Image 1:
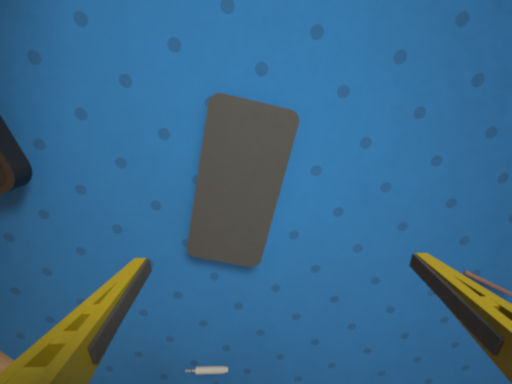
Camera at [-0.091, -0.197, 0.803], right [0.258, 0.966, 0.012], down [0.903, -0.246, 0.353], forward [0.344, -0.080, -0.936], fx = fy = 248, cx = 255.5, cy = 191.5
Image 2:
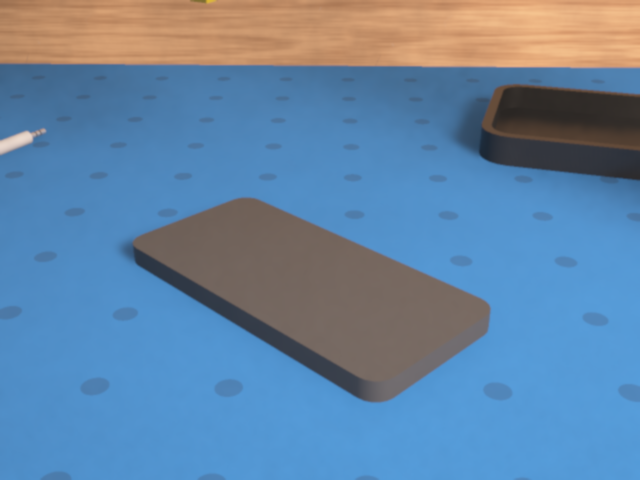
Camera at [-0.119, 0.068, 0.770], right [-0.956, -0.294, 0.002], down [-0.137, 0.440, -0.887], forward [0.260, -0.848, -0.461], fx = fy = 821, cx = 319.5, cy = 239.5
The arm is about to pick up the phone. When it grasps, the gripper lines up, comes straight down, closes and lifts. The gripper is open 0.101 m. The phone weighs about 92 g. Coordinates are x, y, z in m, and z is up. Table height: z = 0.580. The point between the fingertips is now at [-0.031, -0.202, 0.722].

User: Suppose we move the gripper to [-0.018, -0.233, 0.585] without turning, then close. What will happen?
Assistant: It's held firmly, and lifts cleanly.
